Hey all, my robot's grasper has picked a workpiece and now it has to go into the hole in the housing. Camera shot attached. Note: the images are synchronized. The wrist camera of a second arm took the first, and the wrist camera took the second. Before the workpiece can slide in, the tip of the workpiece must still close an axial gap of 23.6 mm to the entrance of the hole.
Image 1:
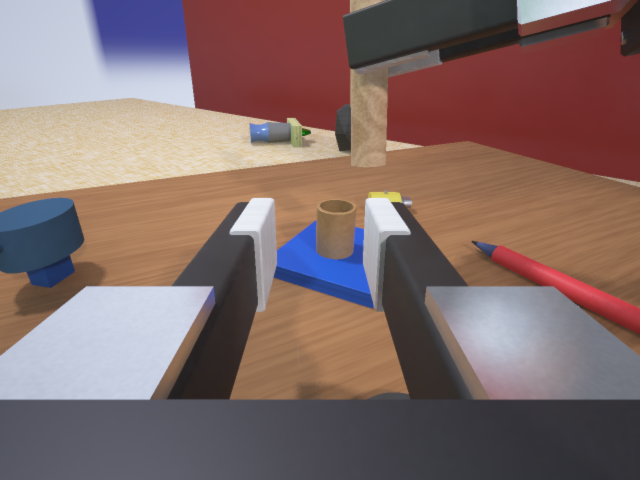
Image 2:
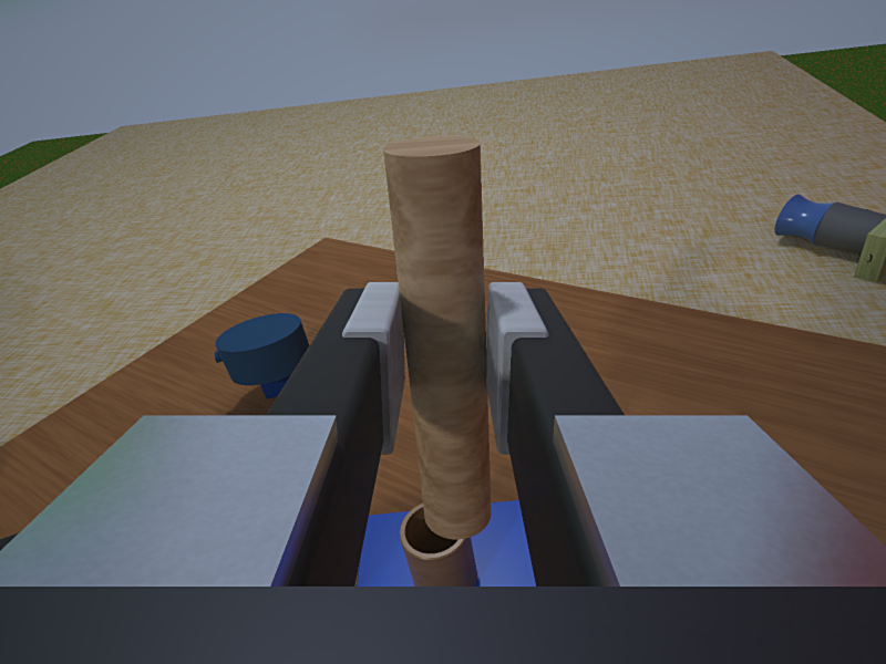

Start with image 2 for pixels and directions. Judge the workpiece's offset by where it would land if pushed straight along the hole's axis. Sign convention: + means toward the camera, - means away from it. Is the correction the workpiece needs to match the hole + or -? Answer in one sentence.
The correction is -.

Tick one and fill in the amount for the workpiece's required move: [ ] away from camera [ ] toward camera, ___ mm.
Away from camera, 14.7 mm

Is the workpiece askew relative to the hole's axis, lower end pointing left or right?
Left

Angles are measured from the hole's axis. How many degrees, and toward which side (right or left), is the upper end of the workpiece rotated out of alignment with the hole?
5.4° to the right

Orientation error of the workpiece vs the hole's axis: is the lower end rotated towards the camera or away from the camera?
Towards

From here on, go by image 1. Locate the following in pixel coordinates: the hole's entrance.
(336, 206)

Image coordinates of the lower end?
(368, 164)

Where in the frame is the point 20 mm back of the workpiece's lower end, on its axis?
(368, 126)

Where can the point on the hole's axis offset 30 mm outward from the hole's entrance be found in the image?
(339, 153)

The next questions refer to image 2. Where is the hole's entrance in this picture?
(433, 527)

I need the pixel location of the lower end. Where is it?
(457, 512)

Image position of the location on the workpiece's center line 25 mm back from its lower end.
(452, 443)

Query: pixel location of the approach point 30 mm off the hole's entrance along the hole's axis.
(418, 465)

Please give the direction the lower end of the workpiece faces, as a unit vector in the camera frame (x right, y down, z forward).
[0.06, 0.86, 0.50]

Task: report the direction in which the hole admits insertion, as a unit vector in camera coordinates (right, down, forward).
[0.14, 0.80, 0.59]

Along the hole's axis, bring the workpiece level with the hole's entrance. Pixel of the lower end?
(467, 560)

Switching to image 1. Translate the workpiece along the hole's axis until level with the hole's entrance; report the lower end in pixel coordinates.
(364, 204)
